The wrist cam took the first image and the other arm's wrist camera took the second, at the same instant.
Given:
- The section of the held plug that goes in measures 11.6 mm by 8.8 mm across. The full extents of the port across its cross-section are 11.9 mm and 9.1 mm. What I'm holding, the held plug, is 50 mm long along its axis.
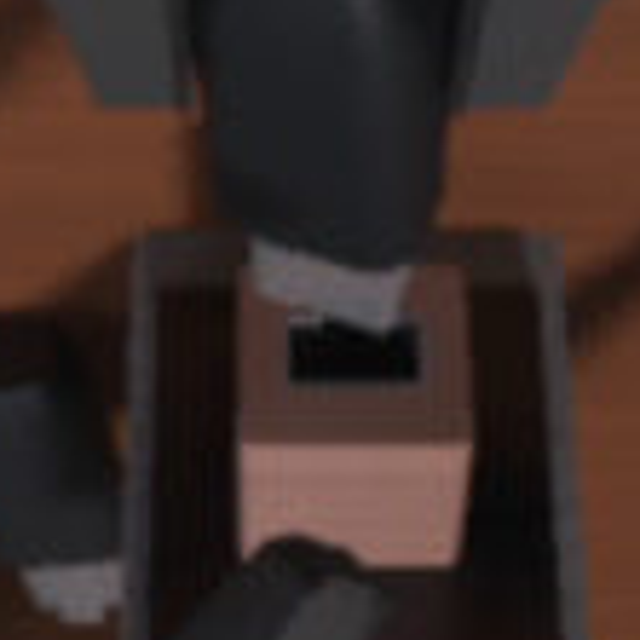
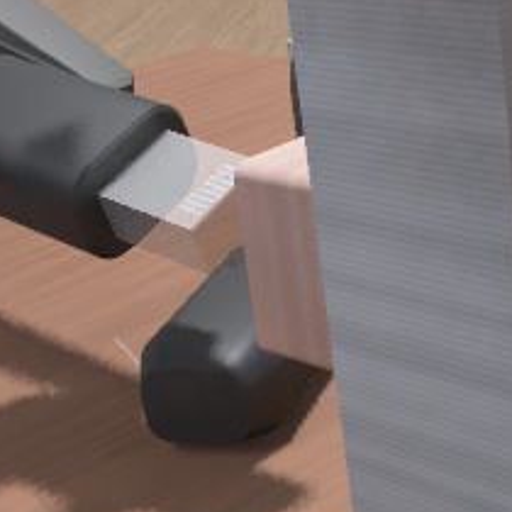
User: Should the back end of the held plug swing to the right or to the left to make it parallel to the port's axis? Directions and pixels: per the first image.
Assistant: Right

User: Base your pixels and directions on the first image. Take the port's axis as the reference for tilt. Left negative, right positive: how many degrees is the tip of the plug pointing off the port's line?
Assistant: 2°

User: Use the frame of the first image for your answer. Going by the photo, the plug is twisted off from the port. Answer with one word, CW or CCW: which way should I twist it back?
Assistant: CCW

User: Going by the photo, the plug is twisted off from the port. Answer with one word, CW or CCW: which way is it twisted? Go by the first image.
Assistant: CW

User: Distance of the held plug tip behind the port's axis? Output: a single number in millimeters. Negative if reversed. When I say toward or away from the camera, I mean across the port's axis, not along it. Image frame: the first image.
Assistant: -0.2

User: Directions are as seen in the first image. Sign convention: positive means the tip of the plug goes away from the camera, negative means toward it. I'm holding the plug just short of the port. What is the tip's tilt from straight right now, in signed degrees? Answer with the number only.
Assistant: 8

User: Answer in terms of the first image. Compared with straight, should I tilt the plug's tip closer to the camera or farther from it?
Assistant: Closer to the camera.

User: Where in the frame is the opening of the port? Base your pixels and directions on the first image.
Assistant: [353, 352]

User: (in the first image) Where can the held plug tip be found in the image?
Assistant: [334, 282]

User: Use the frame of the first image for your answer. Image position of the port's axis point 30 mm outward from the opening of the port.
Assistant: [363, 136]

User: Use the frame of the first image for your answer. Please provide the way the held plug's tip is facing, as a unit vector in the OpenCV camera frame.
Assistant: [0.05, 0.37, 0.93]

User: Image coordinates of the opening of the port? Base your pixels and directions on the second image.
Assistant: [319, 228]

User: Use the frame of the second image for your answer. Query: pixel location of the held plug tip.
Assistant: [236, 218]

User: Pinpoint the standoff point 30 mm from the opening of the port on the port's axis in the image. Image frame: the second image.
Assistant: [135, 187]

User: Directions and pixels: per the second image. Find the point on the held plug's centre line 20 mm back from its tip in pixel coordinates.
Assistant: [110, 172]

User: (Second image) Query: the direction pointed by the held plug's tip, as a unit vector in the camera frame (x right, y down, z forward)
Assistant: [0.74, 0.24, -0.63]

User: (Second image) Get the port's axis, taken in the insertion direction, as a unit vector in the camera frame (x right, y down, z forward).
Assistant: [0.69, 0.13, -0.71]

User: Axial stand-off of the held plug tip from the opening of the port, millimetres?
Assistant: 10.5 mm

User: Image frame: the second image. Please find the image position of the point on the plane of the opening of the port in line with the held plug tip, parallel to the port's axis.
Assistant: [305, 233]

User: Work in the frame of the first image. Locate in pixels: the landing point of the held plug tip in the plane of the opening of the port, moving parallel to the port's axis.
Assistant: [332, 353]
